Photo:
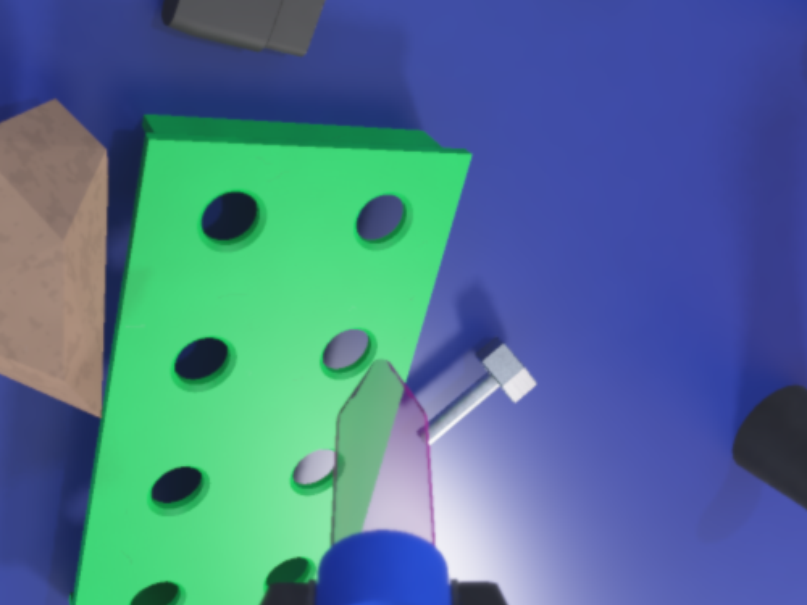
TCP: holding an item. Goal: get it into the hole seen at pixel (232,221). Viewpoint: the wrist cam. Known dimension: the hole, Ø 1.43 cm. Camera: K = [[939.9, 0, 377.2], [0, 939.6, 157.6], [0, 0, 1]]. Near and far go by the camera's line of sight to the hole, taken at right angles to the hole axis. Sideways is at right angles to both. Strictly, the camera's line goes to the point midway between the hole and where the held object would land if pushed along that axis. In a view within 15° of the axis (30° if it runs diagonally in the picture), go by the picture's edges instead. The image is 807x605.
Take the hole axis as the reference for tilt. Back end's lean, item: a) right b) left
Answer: b

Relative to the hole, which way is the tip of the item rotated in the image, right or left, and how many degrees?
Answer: Right, 23.4 degrees

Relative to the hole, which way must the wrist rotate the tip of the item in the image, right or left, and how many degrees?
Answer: Left, 23.4 degrees

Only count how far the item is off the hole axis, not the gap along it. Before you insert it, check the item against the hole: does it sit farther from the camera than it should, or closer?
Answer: Closer
